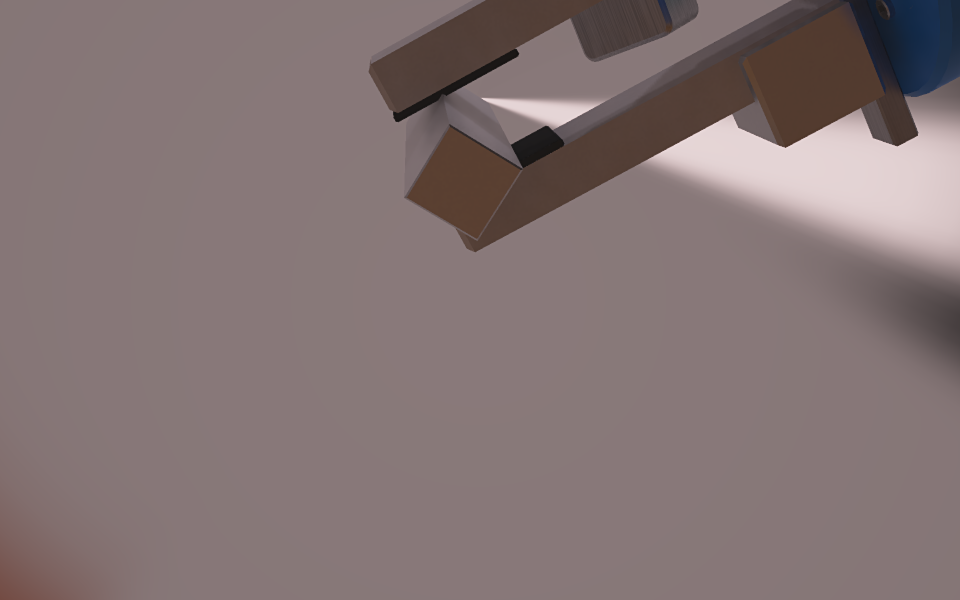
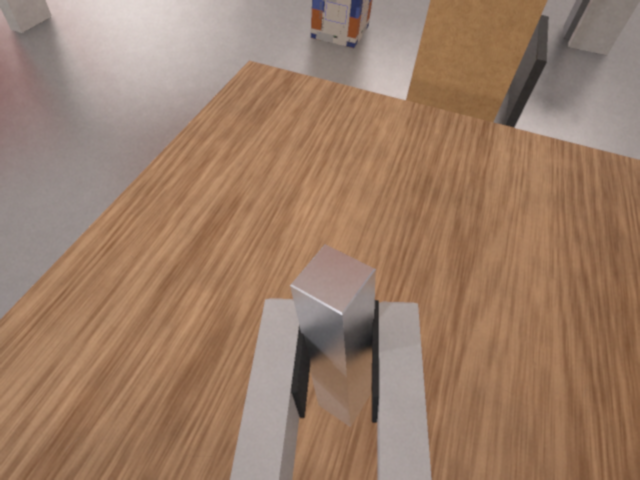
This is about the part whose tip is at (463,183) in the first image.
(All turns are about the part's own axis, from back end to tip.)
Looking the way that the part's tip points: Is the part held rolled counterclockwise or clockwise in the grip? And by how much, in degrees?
30° clockwise
